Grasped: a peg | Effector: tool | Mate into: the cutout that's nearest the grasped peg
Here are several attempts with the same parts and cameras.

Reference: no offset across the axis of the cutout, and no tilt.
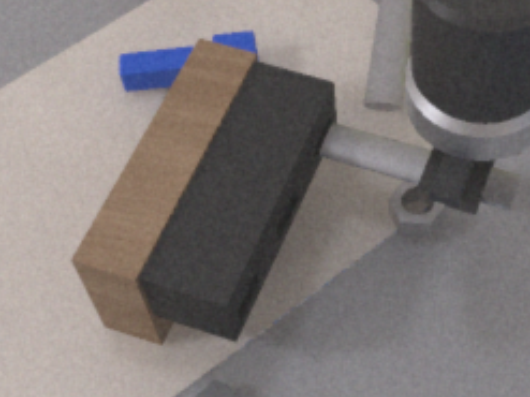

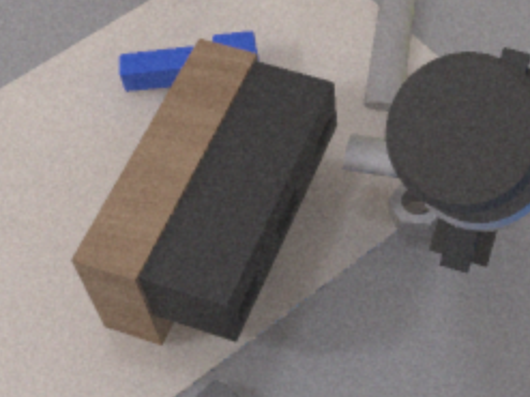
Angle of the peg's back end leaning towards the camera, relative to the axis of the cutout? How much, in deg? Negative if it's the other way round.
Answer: -5
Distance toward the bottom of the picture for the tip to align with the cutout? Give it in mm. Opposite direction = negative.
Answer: -3.0
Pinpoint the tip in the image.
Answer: (347, 151)
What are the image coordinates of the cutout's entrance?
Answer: (323, 138)
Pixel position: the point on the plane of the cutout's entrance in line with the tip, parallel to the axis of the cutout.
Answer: (323, 144)

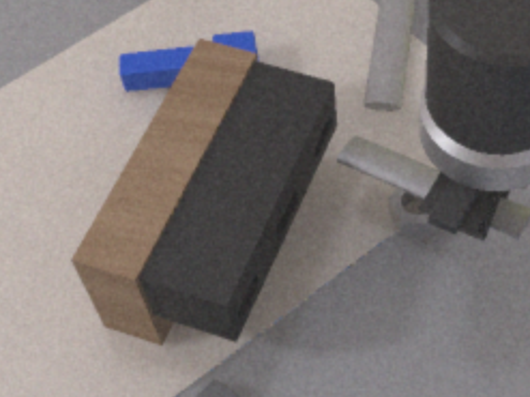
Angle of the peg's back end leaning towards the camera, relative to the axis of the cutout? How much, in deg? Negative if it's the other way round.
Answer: 4
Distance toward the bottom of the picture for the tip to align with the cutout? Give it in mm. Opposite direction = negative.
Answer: -1.7
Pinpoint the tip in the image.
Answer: (346, 148)
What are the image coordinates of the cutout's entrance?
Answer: (323, 138)
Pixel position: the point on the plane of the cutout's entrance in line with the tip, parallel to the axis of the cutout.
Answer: (323, 142)

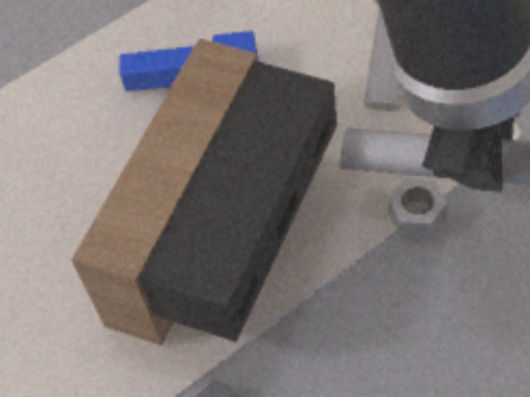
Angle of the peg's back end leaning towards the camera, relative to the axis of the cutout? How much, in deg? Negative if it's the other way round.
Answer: 7
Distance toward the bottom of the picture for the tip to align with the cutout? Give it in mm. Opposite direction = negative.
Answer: -1.9
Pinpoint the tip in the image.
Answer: (344, 148)
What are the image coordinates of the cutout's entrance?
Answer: (323, 138)
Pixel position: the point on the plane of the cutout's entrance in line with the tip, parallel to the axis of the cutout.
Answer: (323, 142)

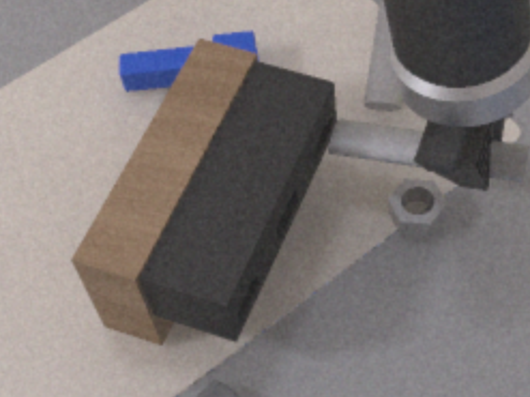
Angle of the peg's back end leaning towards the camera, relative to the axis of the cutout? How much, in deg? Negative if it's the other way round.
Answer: 1
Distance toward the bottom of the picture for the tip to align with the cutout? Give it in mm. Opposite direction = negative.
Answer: 2.4
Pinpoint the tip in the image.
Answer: (333, 136)
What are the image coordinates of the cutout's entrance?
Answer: (323, 138)
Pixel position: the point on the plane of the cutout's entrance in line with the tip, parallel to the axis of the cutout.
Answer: (327, 134)
